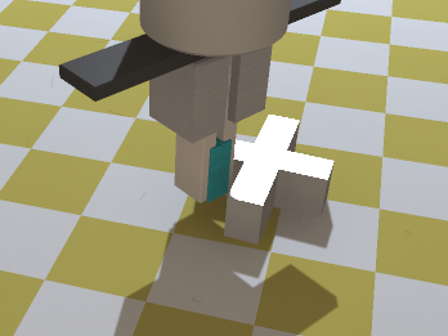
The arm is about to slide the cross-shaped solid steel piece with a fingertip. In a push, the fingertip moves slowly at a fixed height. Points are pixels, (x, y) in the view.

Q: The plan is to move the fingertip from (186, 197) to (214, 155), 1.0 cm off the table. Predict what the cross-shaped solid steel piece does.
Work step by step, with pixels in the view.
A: In the view, it goes mostly up.
The center of mass is at (263, 175).
The push's line passes left of the center of mass.
Pushing up, left of the center of mass, turns it clockwise.
Answer: It slides, and turns clockwise by about 40° (seen from above).
